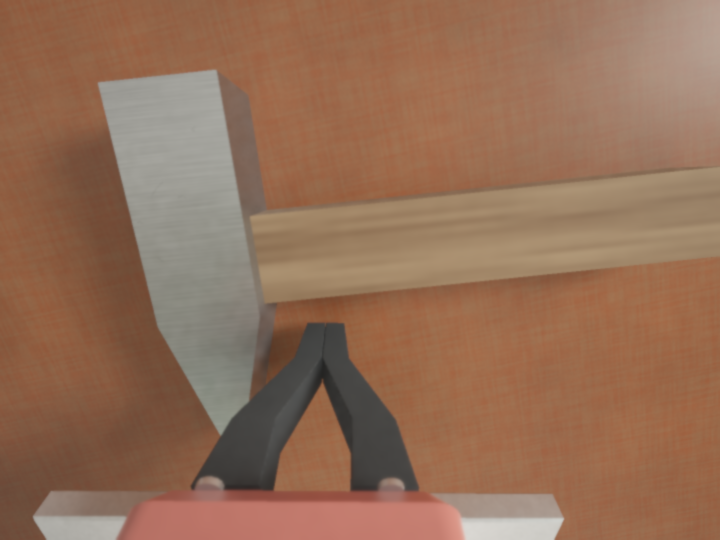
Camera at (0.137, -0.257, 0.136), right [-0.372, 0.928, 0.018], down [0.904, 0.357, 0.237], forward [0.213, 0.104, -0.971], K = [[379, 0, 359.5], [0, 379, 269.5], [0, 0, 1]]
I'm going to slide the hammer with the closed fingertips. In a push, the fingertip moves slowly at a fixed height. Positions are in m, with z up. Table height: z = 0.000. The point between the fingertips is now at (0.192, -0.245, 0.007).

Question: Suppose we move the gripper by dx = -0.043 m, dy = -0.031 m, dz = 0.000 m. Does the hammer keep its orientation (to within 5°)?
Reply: No
